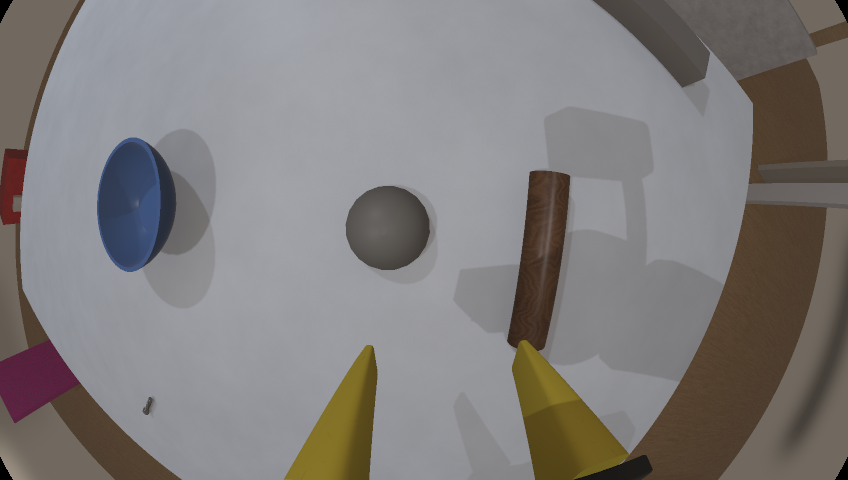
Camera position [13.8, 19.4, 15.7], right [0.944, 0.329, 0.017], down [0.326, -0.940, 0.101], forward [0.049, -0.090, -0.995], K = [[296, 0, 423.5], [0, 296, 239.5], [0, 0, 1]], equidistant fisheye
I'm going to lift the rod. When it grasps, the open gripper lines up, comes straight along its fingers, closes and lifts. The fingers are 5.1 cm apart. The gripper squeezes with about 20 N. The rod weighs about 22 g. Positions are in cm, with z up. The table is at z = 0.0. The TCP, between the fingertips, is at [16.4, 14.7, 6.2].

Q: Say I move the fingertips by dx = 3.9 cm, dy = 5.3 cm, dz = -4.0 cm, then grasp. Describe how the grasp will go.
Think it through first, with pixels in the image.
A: Open fingertips: [501, 242] and [591, 241]
Their height above the table: 2.2 cm
Way in: clear.
The fingers overlap it by 0.3 cm from their tips.
They meet a corner or a slope.
That's too steep for friction to hold.
Answer: It slips out of the fingers as they lift.

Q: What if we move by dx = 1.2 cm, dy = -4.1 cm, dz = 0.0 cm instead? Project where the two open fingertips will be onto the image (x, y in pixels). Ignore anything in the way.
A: [378, 443] and [498, 439]

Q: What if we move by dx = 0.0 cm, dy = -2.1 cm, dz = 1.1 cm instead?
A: [356, 418] and [499, 415]

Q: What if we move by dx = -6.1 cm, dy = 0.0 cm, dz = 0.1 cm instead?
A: [228, 299] and [352, 306]

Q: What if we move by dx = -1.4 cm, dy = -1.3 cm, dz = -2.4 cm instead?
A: [346, 346] and [460, 346]
